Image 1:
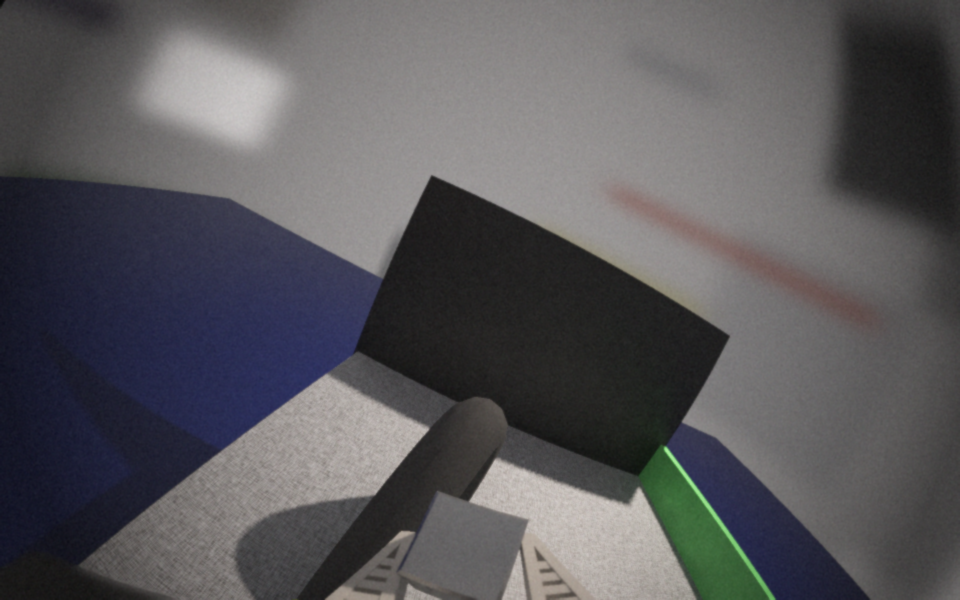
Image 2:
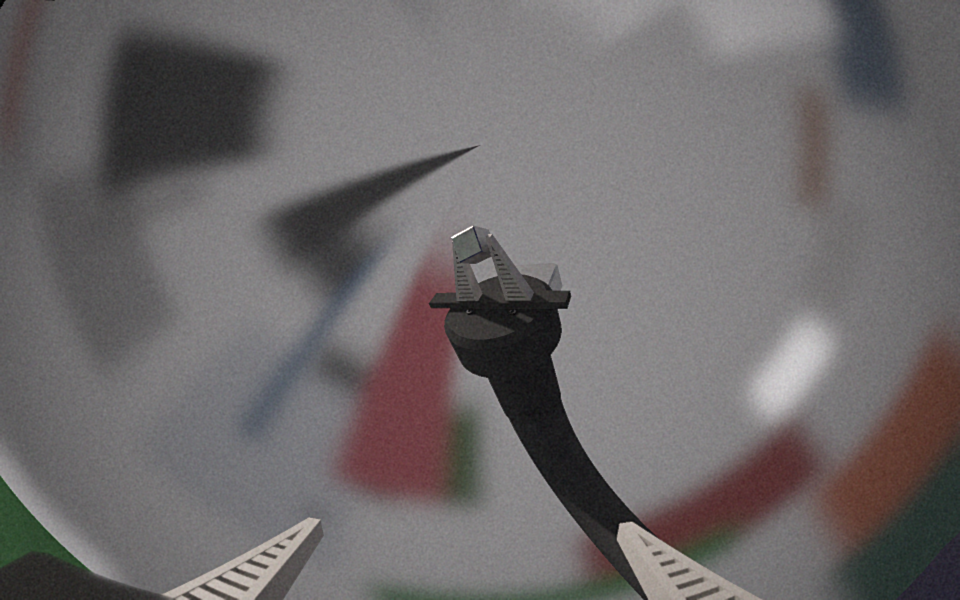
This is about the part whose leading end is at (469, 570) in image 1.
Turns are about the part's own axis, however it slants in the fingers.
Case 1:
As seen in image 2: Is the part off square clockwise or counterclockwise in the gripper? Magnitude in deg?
19.4 degrees counterclockwise

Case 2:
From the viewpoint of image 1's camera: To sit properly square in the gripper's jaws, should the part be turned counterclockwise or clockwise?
counterclockwise

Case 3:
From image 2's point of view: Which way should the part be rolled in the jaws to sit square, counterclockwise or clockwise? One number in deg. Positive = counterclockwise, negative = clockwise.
-19.4

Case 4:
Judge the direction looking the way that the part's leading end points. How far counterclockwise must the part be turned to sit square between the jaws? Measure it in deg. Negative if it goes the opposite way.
+19.4
